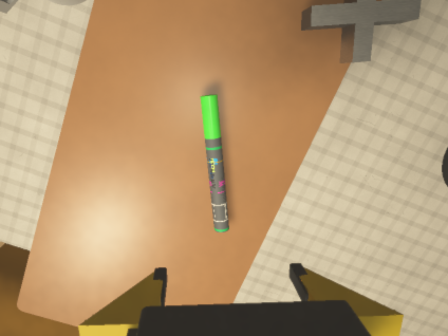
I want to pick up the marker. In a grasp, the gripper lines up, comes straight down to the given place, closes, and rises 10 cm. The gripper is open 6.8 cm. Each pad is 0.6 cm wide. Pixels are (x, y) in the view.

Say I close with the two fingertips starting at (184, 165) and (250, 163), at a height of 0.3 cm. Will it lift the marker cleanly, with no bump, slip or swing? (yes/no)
yes
